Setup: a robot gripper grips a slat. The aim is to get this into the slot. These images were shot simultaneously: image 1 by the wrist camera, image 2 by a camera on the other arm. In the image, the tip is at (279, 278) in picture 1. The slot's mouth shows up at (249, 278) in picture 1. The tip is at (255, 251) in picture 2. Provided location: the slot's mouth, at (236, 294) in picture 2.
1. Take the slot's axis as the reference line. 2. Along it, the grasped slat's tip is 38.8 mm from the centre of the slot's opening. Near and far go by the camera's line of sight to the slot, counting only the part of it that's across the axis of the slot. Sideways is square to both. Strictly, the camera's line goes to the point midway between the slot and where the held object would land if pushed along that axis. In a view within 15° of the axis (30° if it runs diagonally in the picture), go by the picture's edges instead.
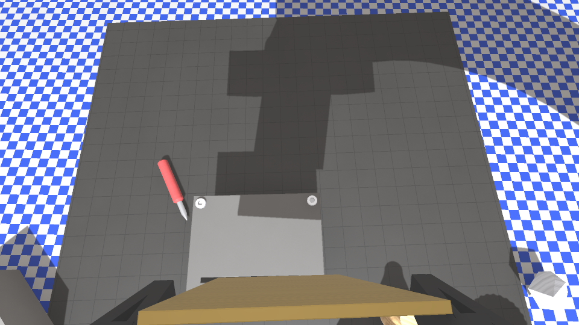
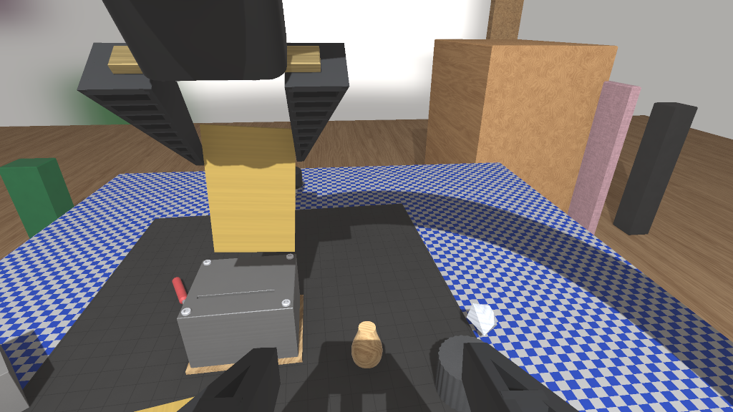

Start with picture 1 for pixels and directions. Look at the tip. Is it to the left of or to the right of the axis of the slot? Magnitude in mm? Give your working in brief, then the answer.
Tip at (279, 278), slot at (249, 278)
Gap along the axis ≈ 38.8 mm
Pushed straight in, it lands at (281, 276)
Its miss has a component of 32.2 px to the right
Scale that way ≈ 1.62 px/mm
Offset = 32.2 / 1.62 = 19.9 mm
=> Right, 19.9 mm

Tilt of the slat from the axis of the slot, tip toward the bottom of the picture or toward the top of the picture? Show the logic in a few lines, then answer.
Tip at (279, 278)
50 mm back along its center line: (285, 288)
If it were straight, that would be at (273, 283)
The difference has a component of 4.9 px toward the bottom of the picture
At about 3.17 px/mm, that's 4.9 / 3.17 = 1.5 mm
Its back end leans asin(1.5 / 50) = 2° that way, so its tip points toward the top of the picture
=> Up
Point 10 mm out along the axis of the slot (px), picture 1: (247, 279)
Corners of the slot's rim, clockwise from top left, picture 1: (200, 277), (298, 275), (298, 280), (200, 282)
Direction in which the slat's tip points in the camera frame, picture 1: [-0.07, 0.30, 0.95]
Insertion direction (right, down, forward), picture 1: [0.01, 0.33, 0.94]
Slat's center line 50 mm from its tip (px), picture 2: (252, 192)
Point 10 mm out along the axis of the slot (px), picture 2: (234, 284)
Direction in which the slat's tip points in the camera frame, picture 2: [-0.09, 0.89, 0.45]
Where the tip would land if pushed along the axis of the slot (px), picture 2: (261, 291)
